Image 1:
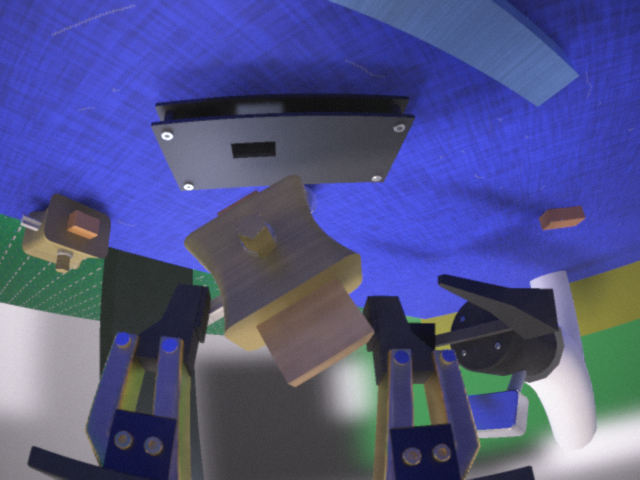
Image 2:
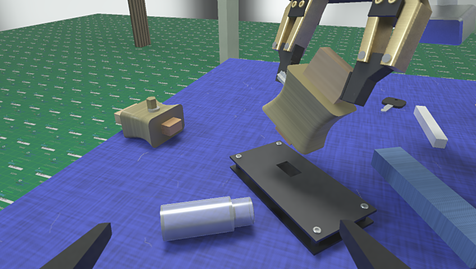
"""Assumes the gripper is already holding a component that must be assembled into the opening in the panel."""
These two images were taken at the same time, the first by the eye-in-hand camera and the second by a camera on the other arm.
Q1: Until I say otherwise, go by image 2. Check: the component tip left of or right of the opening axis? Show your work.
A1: Tip at [286, 135], opening at [288, 168]
Gap along the axis ≈ 26.8 mm
Pushed straight in, it lands at [283, 165]
Its miss has a component of 5.0 px left
Scale that way ≈ 1.3 px/mm
Offset = 5.0 / 1.3 = 3.8 mm
Answer: left
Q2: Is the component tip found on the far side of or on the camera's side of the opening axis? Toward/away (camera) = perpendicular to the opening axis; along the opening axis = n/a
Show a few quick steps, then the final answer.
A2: Image 2: tip at [286, 135], opening at [288, 168]
Image 1: tip at [240, 208], opening at [253, 150]
Let g be the gap along the axis, d the offset away from image 2's camera, and s the offset to the right in image 2
s ≈ -3.8 mm
In image 2 it looks 24.2 mm out along the axis: 0.82 g + 0.57 d + 0.01 s = 24.2
In image 1 it looks 22.2 mm out along the axis: 0.81 g - 0.35 d - 0.47 s = 22.2
Solving: g = 26.9 mm, d = 3.9 mm
Answer: far side
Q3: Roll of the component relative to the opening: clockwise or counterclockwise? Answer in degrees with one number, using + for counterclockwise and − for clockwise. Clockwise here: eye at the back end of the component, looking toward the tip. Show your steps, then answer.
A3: Across its tip, its midline runs from [279, 127] to [293, 143]
Matched to the opening, that would run from [280, 127] to [291, 144]
So it's rolled about 11° counterclockwise
Answer: +11
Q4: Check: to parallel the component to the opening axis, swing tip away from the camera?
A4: no
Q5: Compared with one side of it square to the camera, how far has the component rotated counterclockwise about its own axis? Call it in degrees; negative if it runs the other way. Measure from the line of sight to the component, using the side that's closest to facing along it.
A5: -22
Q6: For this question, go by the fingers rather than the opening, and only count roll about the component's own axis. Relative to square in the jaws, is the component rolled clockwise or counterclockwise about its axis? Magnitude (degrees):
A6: 16° counterclockwise
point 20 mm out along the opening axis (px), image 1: [254, 191]
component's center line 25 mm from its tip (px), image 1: [268, 256]
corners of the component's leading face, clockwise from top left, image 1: [217, 212], [255, 190], [262, 204], [226, 225]
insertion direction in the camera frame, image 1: [-0.09, -0.93, 0.36]
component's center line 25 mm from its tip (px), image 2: [304, 111]
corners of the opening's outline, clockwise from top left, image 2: [275, 164], [286, 160], [302, 172], [290, 177]
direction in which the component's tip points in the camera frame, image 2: [-0.39, 0.66, 0.64]
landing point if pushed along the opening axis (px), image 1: [241, 151]
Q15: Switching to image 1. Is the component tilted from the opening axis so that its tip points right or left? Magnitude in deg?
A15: 23° left
